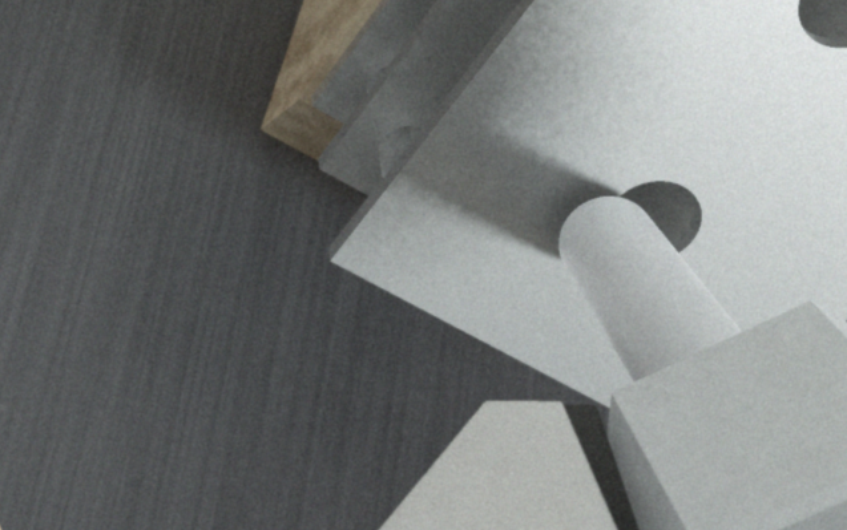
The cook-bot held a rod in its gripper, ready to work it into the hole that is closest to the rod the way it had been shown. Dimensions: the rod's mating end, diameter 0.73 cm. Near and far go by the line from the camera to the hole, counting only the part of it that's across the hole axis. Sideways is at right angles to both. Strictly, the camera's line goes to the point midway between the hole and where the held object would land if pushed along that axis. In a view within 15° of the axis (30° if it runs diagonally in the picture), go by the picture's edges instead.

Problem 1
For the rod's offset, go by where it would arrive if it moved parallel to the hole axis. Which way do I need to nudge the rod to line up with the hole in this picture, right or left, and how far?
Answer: Right, 3.9 mm
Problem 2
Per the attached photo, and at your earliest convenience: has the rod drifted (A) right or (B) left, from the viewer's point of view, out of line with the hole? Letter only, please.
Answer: B
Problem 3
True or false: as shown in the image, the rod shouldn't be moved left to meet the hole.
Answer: True
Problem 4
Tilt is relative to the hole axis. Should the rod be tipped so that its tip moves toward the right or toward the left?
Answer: Its tip should move toward the right.
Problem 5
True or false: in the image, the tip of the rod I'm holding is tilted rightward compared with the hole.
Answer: False
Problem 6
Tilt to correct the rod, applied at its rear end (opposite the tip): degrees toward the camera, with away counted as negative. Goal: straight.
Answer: -12°
